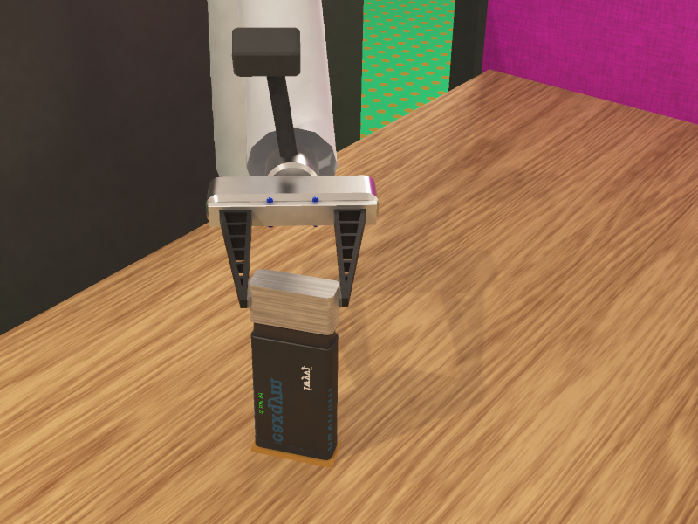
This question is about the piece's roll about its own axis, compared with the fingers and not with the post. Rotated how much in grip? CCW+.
-18.5°

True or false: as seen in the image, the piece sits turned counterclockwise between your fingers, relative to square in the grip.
False

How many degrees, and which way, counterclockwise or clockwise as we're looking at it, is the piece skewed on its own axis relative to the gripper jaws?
18.5 degrees clockwise
